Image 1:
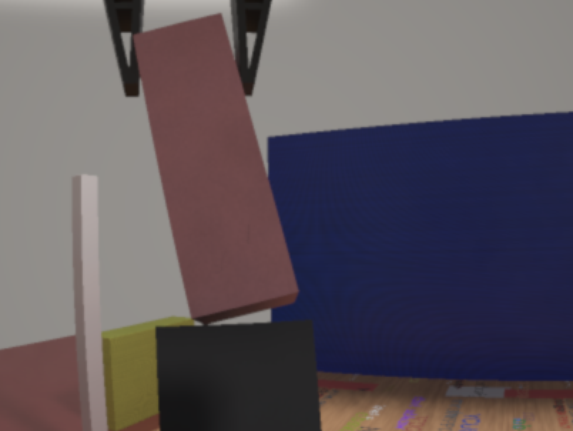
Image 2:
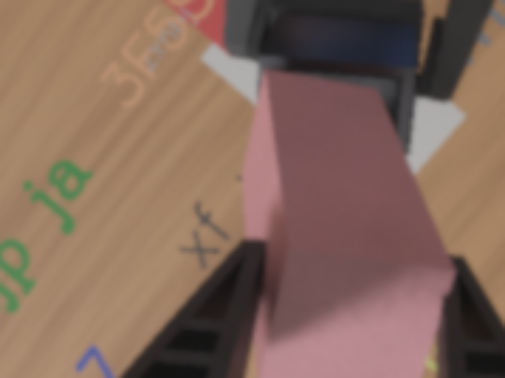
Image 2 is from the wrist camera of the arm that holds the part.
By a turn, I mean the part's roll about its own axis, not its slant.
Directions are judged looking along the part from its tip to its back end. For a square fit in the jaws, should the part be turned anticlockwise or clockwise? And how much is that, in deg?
Clockwise, 10°
